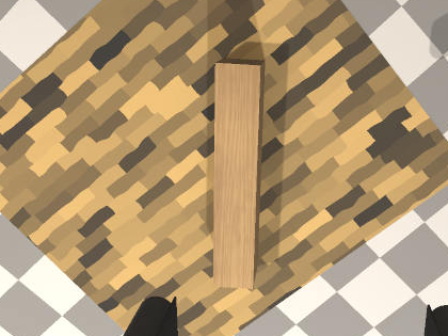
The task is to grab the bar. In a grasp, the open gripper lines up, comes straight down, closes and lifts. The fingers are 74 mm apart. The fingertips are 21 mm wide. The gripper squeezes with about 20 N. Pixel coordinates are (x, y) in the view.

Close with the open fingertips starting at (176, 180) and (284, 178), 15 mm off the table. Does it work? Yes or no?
Yes
